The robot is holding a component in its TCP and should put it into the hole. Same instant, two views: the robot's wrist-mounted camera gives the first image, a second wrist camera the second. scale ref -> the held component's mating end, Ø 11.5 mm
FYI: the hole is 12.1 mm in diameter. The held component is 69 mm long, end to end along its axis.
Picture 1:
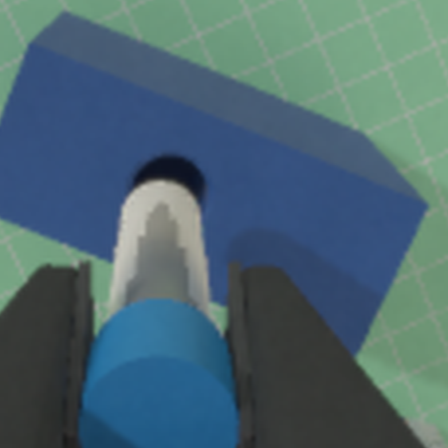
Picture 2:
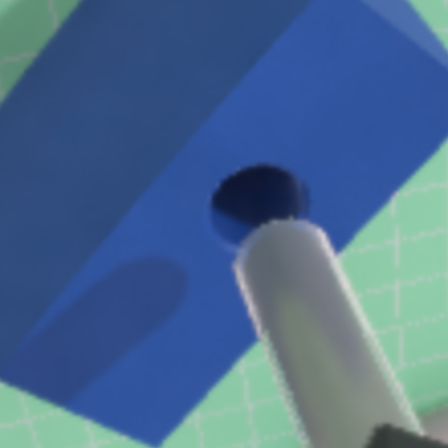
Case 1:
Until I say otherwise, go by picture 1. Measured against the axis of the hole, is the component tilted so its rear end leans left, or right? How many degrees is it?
0°
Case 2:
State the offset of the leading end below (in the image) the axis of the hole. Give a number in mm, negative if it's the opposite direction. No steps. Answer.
0.6
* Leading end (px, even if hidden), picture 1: (160, 218)
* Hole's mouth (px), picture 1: (169, 194)
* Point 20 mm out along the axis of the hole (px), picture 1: (170, 229)
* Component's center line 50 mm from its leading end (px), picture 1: (159, 348)
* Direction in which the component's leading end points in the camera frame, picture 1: [0.00, -0.24, 0.97]
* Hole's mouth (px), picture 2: (257, 210)
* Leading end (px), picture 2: (280, 255)
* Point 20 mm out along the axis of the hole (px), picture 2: (299, 307)
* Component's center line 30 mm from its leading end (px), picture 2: (356, 428)
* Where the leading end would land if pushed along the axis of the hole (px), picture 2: (256, 200)
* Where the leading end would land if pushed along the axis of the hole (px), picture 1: (160, 198)
